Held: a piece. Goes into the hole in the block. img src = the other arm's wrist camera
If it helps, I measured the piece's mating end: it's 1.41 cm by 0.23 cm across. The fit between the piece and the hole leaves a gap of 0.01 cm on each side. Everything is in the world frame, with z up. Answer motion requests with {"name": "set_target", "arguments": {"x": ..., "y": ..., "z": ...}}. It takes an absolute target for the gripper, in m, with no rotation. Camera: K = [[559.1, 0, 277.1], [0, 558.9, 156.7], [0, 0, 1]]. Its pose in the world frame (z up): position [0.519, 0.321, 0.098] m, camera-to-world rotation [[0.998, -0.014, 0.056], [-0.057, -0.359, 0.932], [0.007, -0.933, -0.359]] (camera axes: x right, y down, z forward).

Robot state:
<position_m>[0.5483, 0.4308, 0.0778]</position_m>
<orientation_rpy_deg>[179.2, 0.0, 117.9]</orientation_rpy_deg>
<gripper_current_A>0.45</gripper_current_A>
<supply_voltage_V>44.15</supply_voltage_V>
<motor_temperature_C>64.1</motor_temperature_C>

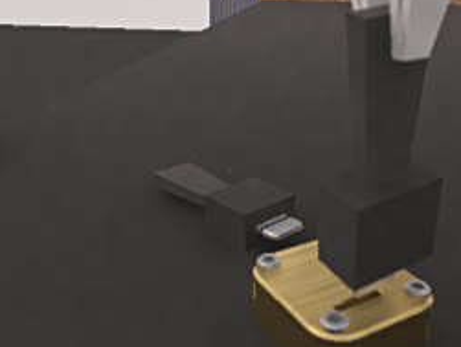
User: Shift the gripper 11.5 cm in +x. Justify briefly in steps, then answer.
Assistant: Now at [0.5483, 0.4308, 0.0778]
Move by [0.1150, 0.0000, 0.0000]
x: 0.5483 + 0.1150 = 0.6633
y: 0.4308 + 0.0000 = 0.4308
z: 0.0778 + 0.0000 = 0.0778
=> {"name": "set_target", "arguments": {"x": 0.6633, "y": 0.4308, "z": 0.0778}}
